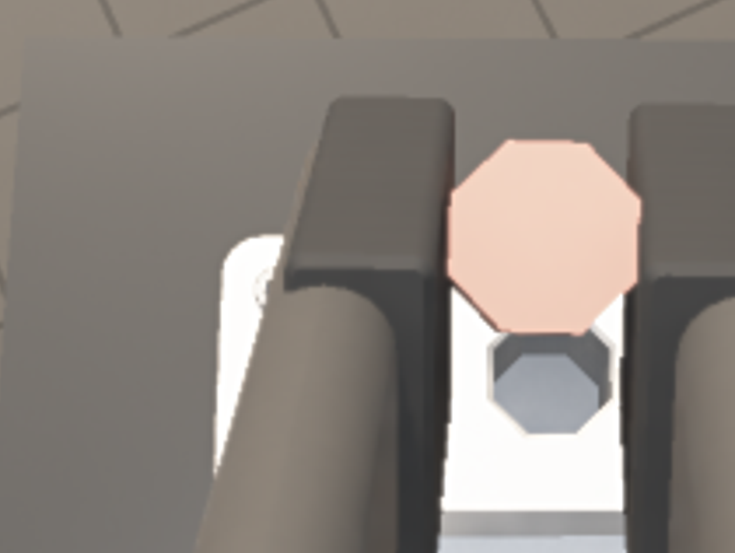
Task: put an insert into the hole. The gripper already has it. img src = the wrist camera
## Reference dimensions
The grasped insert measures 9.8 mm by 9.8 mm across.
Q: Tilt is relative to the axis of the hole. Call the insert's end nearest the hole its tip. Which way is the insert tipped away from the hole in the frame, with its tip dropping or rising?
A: rising
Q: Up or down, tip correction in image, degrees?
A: Down 11°
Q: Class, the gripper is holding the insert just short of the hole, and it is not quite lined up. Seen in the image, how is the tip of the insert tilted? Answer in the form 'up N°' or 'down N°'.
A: up 11°
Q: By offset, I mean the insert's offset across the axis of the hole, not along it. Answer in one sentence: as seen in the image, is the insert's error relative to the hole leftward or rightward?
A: Its error is leftward.
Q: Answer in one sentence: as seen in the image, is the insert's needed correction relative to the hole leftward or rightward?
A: Its needed correction is rightward.
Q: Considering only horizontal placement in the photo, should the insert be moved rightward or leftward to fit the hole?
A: It should be moved rightward.
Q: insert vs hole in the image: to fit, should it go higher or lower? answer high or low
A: low
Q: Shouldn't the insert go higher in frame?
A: No
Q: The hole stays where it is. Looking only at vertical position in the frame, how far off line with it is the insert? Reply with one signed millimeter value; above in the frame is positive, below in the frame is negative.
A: +1 mm
